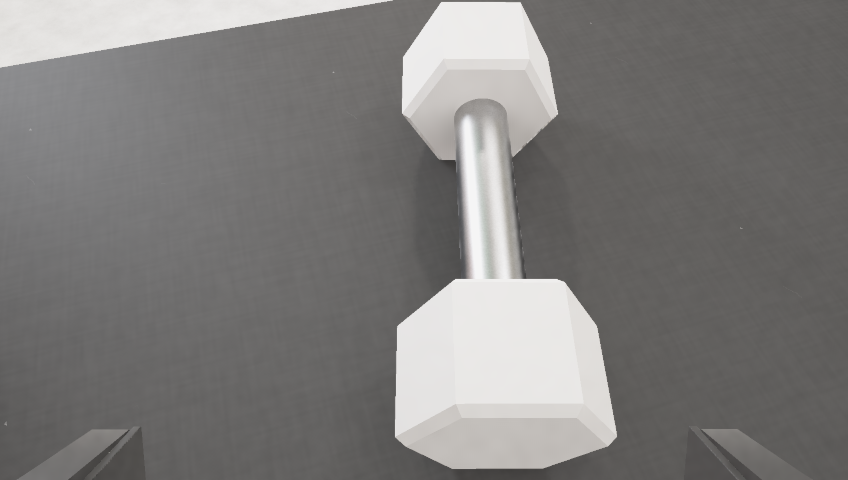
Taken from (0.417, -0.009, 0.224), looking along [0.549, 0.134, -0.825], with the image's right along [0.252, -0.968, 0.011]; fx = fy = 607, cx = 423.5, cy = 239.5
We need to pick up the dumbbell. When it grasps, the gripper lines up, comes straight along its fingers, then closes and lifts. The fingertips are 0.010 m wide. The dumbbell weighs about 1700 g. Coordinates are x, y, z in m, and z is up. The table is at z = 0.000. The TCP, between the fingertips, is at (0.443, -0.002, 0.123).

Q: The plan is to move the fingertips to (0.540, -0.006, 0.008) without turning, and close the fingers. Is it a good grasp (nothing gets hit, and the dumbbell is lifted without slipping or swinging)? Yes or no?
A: No

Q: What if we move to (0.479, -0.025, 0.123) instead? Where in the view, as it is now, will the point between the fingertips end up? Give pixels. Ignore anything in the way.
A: (580, 299)

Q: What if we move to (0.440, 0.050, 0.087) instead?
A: (183, 450)

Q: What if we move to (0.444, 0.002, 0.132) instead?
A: (387, 429)

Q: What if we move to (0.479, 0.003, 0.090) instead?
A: (433, 340)
